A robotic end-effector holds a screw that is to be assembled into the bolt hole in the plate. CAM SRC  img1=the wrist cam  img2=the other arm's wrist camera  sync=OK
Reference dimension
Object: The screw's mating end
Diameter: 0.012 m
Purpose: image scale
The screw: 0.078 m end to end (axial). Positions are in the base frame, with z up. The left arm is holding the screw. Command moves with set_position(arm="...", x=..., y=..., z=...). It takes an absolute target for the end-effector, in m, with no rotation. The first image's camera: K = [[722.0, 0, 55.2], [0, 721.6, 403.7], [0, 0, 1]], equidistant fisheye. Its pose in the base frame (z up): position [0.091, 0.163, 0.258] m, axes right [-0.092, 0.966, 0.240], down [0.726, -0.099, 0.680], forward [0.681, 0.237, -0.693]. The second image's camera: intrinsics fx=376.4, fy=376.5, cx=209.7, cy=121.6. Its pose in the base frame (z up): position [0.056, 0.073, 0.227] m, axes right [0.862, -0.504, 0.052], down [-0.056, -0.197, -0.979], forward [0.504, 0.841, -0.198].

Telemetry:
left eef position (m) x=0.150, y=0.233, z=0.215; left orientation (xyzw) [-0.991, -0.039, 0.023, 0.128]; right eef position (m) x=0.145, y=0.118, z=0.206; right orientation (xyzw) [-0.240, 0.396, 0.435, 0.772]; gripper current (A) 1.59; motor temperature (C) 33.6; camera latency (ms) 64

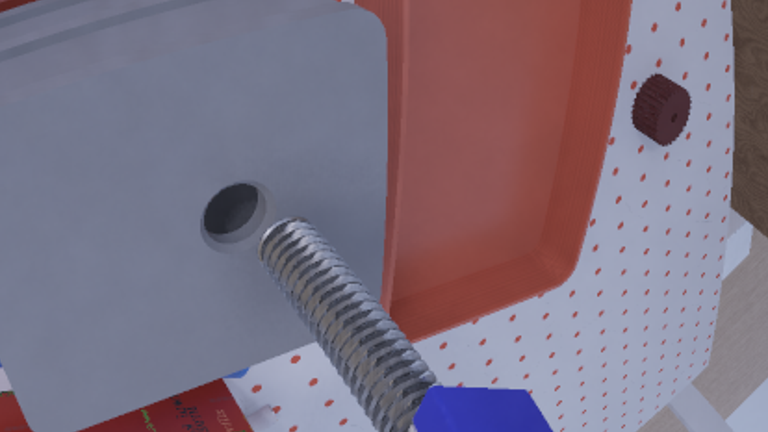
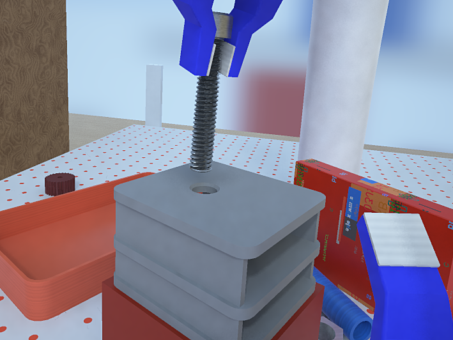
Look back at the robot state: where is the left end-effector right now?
x=0.150, y=0.233, z=0.215
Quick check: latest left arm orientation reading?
[-0.991, -0.039, 0.023, 0.128]
